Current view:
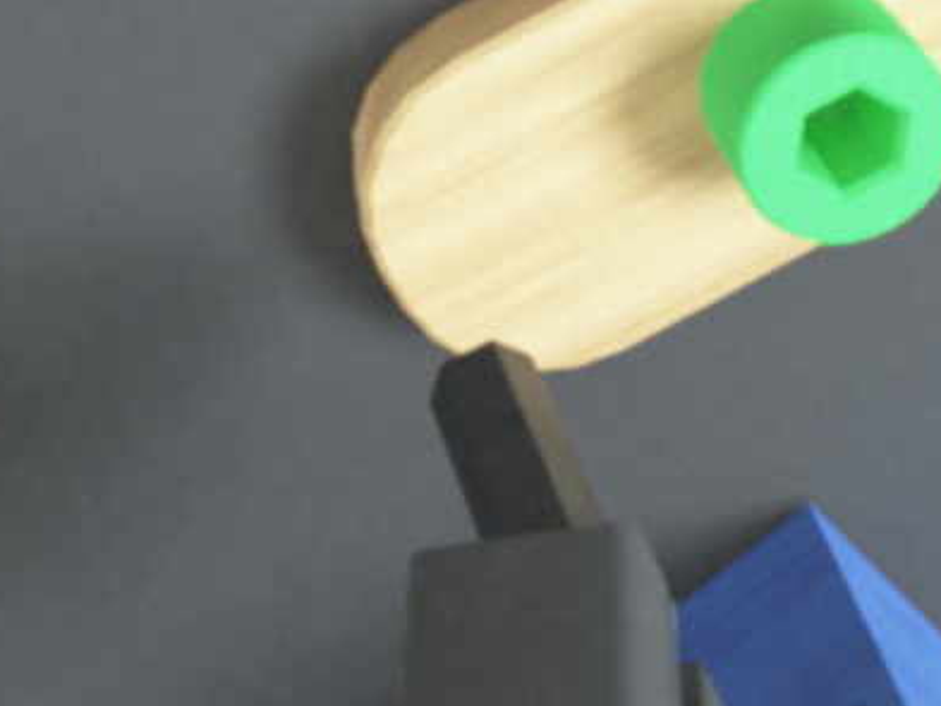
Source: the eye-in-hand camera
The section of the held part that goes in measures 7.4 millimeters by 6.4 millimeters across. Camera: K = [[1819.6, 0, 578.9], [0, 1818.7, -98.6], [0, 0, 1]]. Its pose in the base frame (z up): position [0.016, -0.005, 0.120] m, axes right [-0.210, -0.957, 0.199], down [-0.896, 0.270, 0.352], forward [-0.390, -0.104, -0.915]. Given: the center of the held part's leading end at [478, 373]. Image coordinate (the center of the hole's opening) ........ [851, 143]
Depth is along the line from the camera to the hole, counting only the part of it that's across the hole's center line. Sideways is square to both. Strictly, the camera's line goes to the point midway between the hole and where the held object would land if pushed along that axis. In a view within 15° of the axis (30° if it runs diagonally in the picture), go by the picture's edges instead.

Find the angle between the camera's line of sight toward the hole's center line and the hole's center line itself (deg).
35
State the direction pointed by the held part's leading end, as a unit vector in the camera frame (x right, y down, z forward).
[-0.34, -0.54, 0.77]
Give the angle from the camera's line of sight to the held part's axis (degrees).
51
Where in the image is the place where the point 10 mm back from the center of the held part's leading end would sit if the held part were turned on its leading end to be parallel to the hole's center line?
[503, 471]
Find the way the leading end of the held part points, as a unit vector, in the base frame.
[0.26, 0.10, -0.96]
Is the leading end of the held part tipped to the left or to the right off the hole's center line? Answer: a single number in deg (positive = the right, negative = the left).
-3
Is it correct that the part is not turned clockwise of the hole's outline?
No
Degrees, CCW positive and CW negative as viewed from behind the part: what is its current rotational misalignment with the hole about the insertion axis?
-6°
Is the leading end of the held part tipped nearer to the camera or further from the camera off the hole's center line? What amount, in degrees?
16 degrees nearer
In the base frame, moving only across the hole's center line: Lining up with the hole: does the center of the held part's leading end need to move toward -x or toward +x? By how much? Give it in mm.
7.4 mm +x
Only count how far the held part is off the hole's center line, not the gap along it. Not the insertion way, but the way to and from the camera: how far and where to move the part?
2.7 mm closer to the camera
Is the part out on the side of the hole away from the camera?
Yes
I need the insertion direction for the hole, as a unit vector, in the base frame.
[0.00, 0.00, -1.00]
